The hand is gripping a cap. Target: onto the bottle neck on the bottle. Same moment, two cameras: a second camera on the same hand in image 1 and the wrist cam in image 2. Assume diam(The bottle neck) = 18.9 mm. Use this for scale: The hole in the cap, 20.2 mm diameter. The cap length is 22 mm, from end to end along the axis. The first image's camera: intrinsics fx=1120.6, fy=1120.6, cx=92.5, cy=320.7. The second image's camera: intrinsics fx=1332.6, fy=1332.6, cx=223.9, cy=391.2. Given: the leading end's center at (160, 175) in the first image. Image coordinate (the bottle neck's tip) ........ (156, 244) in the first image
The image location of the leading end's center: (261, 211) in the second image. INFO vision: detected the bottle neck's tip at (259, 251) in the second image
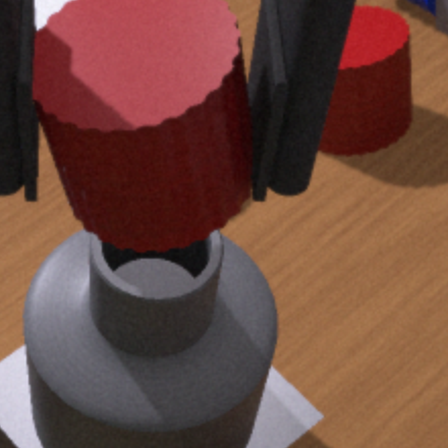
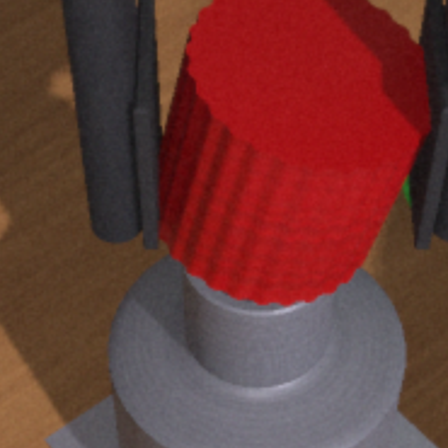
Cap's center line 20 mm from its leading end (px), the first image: (134, 64)
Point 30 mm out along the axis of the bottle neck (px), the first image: (169, 96)
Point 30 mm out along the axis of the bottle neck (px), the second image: (266, 62)
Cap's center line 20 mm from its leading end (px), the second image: (307, 87)
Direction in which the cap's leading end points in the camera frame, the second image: [-0.21, 0.50, 0.84]
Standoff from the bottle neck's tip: 11.1 mm
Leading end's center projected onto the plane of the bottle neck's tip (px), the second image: (259, 273)
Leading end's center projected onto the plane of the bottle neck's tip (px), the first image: (156, 224)

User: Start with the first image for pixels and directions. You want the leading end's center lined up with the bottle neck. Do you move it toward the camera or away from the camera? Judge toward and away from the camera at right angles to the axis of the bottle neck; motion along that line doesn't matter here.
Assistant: Toward

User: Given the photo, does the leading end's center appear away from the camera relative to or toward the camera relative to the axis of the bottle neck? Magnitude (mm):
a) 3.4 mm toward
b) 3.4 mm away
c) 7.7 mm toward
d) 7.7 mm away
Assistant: b

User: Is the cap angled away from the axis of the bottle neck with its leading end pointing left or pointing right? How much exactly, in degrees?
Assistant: Right, 12°

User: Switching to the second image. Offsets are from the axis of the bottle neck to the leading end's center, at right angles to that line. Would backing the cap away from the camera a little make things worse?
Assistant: No
